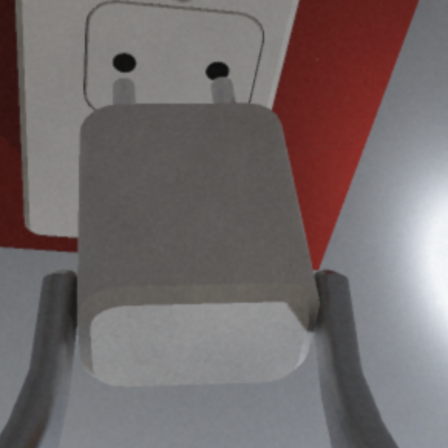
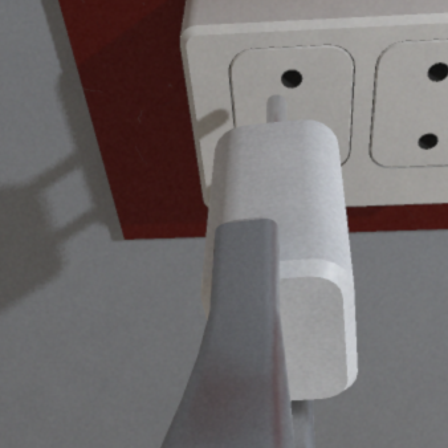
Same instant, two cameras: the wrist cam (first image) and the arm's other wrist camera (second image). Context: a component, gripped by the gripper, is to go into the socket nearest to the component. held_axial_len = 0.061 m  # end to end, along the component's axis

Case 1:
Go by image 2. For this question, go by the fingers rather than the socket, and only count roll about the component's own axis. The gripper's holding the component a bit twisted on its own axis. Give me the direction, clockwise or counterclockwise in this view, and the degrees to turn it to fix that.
Counterclockwise, 3°
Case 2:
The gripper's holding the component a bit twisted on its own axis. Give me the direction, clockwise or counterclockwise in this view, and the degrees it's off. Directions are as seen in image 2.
Clockwise, 3°
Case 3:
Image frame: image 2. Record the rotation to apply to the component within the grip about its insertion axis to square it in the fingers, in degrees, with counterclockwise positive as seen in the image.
+3°
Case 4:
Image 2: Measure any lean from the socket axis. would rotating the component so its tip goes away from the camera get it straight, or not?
no
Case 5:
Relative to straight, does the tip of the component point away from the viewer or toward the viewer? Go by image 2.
away
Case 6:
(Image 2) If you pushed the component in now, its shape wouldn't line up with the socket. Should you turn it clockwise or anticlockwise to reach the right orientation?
Turn it clockwise.
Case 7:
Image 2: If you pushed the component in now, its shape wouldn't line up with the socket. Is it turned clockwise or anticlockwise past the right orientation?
It's turned anticlockwise past it.
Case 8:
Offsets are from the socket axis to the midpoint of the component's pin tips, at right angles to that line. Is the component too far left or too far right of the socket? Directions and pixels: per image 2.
left
